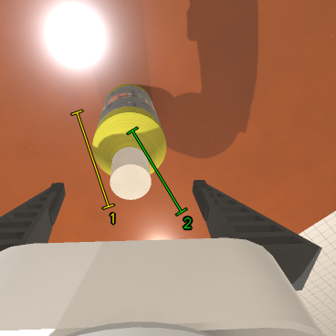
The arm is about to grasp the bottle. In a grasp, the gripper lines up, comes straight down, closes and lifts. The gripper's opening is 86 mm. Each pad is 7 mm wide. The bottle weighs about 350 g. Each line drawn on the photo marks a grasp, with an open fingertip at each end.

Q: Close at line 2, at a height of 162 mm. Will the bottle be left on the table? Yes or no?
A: Yes
